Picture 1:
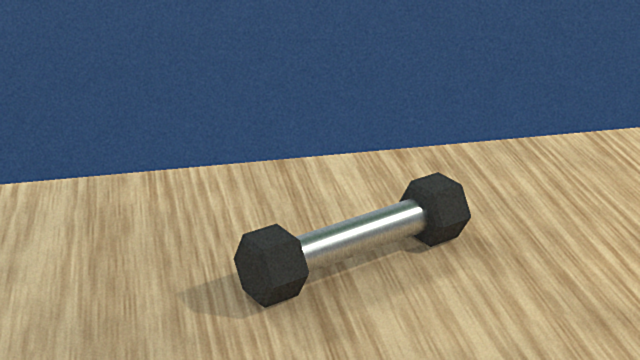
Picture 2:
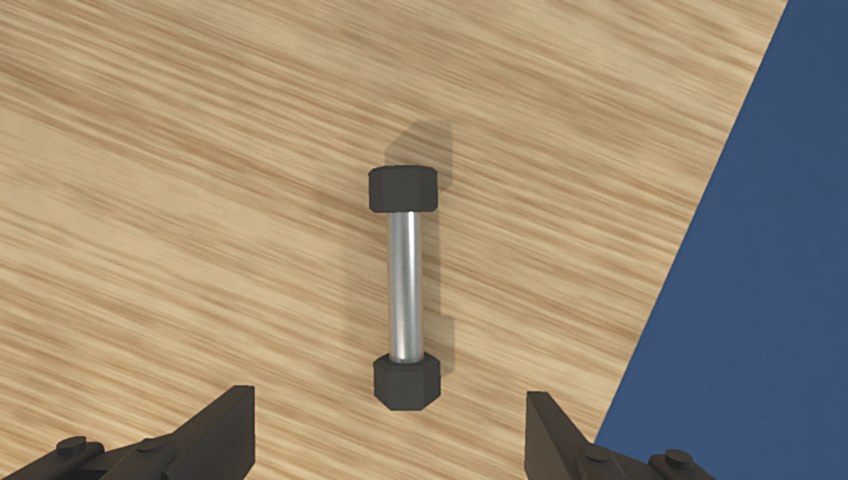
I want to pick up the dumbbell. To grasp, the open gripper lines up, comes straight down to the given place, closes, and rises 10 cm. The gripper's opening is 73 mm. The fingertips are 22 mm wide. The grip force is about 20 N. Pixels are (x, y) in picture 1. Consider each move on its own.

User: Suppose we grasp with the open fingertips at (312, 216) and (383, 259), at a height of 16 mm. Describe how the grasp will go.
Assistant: It's held firmly, and lifts cleanly.

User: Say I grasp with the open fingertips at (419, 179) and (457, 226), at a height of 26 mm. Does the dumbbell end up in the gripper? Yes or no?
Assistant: No

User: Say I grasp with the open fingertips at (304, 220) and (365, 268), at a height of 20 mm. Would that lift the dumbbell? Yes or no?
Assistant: Yes

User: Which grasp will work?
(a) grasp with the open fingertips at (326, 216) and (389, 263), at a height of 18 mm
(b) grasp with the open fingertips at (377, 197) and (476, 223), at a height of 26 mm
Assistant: (a)
